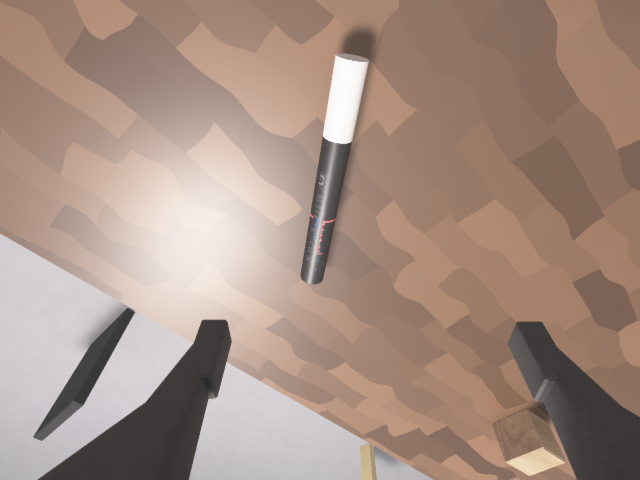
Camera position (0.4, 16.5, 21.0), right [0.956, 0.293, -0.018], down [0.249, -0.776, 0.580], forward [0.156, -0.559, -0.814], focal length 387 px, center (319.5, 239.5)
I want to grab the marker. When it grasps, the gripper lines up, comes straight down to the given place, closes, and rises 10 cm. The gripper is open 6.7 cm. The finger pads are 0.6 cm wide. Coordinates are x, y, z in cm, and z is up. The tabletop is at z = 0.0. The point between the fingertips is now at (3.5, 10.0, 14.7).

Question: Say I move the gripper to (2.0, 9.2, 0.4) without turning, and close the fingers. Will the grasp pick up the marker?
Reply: Yes
